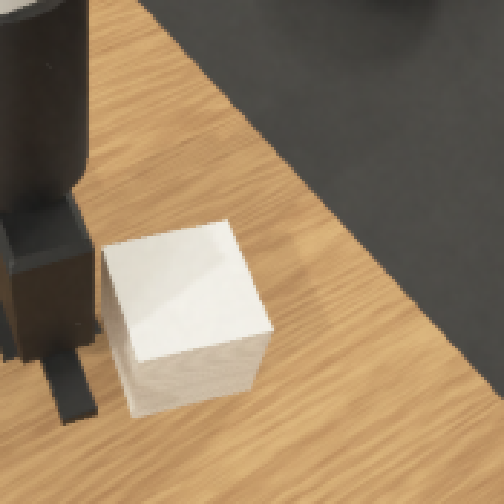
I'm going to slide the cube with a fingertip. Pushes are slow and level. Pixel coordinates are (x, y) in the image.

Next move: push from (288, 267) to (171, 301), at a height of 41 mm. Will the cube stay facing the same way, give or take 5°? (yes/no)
yes
